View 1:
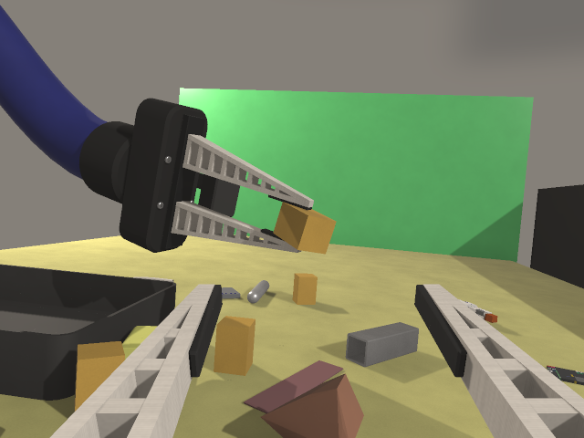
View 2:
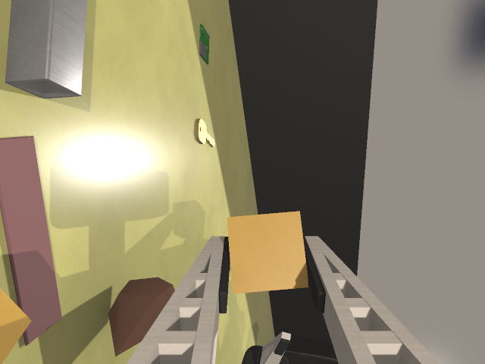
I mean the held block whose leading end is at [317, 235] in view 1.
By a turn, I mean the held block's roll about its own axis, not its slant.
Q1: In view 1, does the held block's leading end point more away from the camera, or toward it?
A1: Toward
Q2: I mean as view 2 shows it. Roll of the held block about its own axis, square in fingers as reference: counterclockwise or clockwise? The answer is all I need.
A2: Counterclockwise
